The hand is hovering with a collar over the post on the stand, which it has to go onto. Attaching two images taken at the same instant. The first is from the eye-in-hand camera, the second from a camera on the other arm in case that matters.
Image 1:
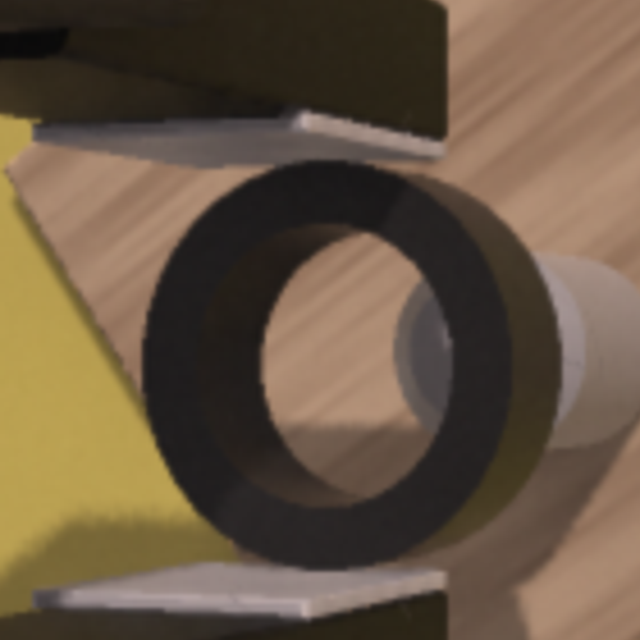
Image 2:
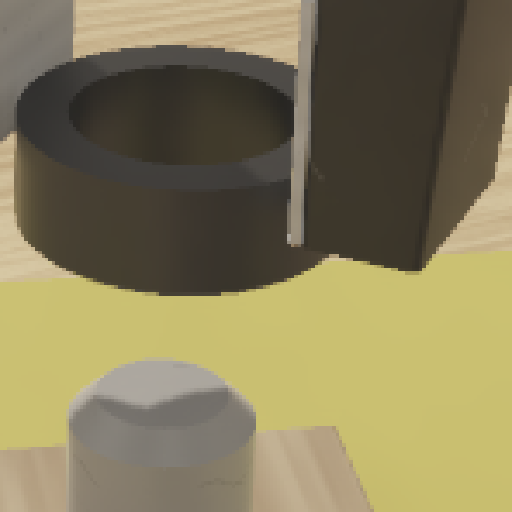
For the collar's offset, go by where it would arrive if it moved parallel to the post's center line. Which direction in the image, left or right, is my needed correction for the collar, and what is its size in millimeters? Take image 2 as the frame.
Left, 0.8 mm
